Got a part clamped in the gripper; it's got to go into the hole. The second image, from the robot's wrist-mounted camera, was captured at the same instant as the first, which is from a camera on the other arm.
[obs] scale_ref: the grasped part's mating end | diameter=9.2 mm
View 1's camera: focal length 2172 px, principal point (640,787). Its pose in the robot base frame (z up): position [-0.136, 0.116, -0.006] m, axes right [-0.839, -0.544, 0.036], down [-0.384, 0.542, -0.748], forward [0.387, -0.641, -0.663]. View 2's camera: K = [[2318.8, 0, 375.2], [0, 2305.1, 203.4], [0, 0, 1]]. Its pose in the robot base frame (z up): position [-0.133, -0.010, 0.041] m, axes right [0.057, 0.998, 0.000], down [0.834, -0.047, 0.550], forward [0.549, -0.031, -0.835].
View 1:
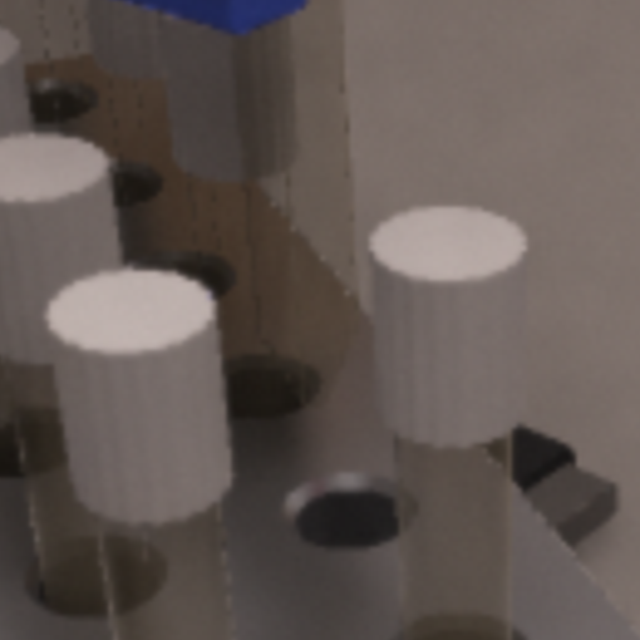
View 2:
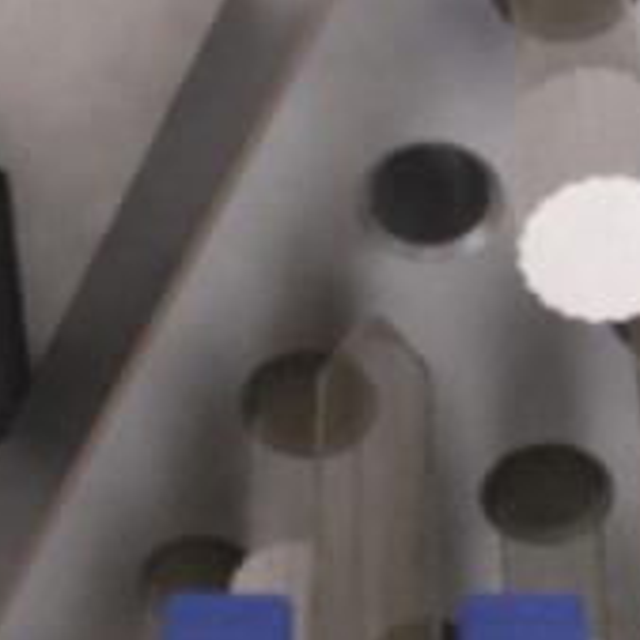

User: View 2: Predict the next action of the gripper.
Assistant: Move the part 5 mm right and 8 mm toward the camera. Then push it straight in.
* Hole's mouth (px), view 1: (350,510)
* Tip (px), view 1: (314,402)
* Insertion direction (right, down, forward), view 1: [-0.04, 0.75, 0.66]
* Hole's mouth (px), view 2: (430,203)
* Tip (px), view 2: (375,324)
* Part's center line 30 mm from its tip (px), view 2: (375,568)
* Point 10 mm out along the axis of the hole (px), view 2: (432,271)
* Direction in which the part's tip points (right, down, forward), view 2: [0.00, -0.55, 0.84]
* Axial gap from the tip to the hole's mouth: 6 mm
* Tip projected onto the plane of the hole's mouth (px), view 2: (375,282)
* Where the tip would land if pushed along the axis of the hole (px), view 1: (318,458)
